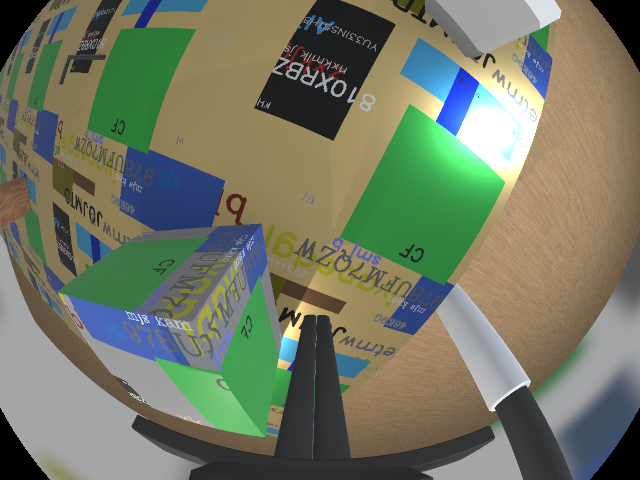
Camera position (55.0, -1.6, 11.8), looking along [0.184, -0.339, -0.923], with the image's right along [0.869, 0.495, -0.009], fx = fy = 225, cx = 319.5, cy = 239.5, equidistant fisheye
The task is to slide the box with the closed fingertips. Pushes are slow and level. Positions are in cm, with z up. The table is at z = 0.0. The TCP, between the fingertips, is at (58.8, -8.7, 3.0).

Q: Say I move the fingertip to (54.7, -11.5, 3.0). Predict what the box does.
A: It slides along with almost no turn.

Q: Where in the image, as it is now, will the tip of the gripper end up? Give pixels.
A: (228, 318)

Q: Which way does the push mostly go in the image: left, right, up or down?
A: left
